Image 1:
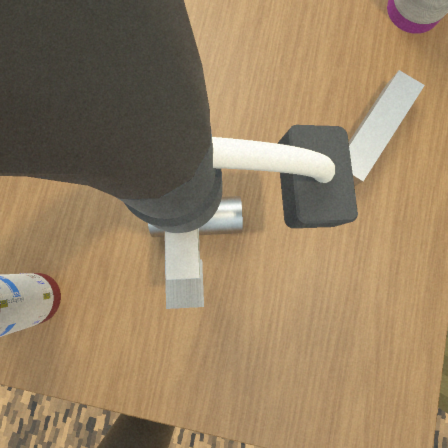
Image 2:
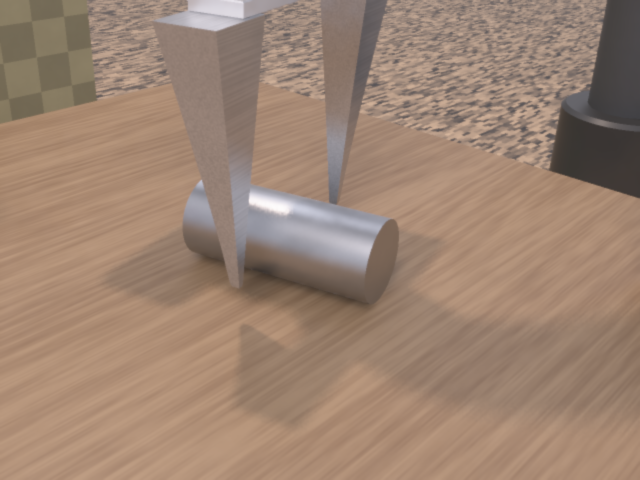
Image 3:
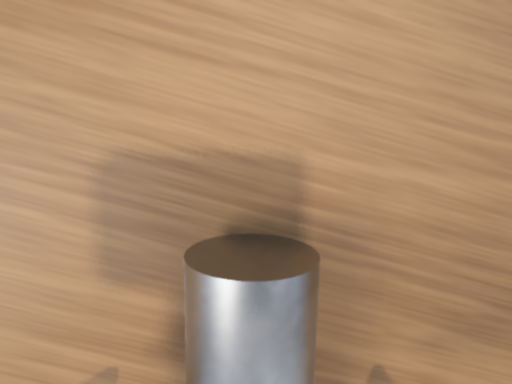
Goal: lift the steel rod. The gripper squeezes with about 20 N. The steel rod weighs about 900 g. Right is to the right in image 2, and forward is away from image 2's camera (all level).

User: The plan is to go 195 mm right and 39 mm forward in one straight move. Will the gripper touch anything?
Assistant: Yes.
